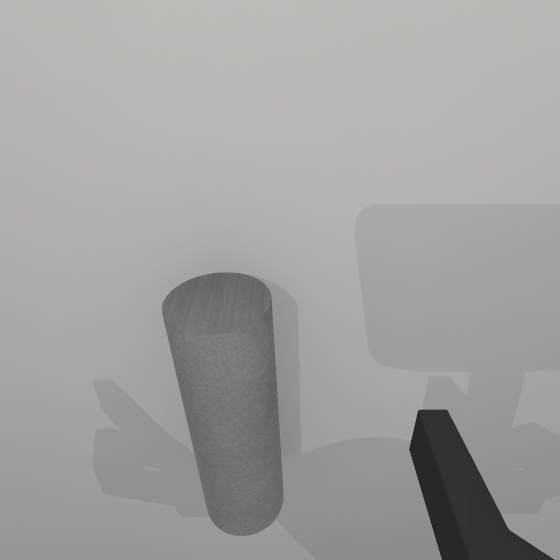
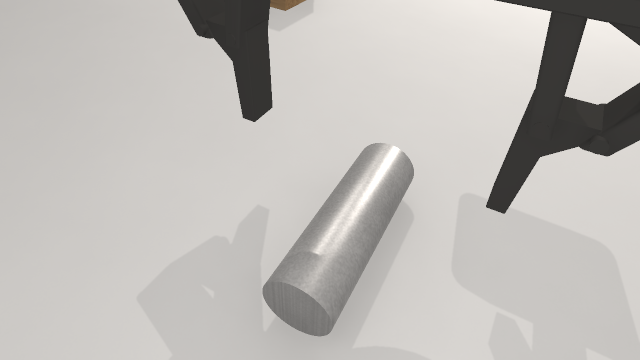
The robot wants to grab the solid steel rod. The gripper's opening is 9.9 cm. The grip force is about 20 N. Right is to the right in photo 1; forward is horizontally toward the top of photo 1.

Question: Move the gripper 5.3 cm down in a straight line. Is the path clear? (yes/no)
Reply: no
